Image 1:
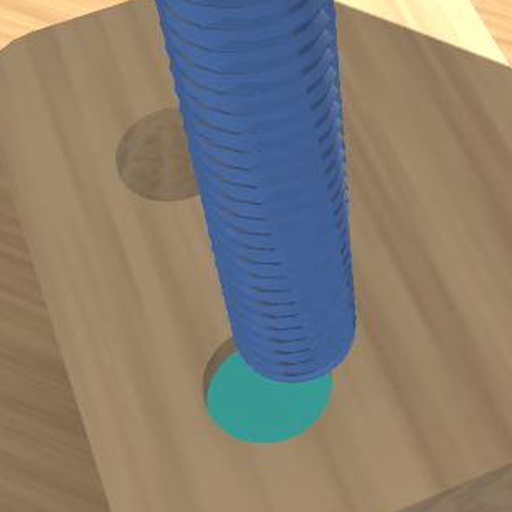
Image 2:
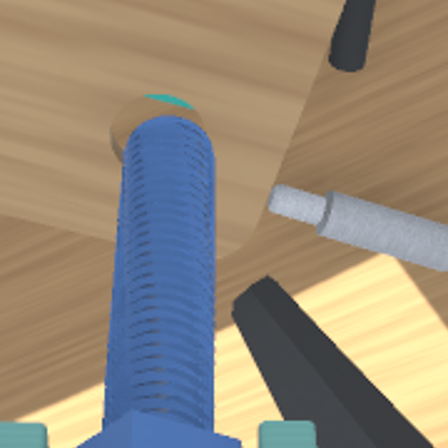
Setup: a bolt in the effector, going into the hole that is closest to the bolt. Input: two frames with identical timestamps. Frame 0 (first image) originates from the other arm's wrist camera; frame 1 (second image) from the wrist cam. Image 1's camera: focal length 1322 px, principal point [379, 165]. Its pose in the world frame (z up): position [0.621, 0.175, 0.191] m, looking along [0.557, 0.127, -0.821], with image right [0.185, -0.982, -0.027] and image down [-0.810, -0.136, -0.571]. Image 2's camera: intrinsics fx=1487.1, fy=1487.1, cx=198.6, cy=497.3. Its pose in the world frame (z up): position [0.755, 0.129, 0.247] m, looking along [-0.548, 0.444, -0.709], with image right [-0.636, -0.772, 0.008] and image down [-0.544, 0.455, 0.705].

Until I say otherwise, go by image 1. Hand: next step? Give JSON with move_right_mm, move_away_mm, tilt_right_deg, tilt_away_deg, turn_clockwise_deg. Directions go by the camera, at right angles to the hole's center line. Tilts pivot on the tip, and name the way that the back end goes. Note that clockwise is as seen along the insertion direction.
{"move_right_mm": -3.6, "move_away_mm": -0.1, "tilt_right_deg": -1, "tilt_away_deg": -1, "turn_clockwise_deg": 0}
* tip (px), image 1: [295, 329]
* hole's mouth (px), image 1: [267, 382]
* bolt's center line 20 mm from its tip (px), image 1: [277, 210]
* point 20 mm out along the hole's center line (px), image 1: [245, 283]
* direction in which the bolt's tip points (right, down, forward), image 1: [0.02, 0.59, 0.81]
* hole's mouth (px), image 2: [158, 137]
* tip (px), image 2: [169, 154]
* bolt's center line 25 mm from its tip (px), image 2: [164, 265]
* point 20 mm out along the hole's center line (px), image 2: [156, 221]
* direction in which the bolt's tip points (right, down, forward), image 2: [0.01, -0.69, 0.72]
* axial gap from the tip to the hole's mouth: 9.5 mm
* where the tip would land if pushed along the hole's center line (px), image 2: [169, 115]
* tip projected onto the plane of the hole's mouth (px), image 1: [302, 374]

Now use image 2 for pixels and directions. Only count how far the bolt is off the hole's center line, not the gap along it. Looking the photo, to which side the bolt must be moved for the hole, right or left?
Left

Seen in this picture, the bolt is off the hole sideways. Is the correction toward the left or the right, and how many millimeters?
Toward the left, 1.5 mm

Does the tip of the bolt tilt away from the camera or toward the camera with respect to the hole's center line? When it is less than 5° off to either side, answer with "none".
none
